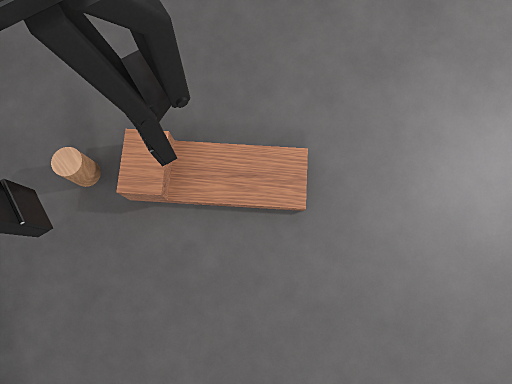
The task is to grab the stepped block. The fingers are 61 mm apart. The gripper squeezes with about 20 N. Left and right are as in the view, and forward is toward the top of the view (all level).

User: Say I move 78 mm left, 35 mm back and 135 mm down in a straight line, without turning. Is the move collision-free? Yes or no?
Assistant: Yes
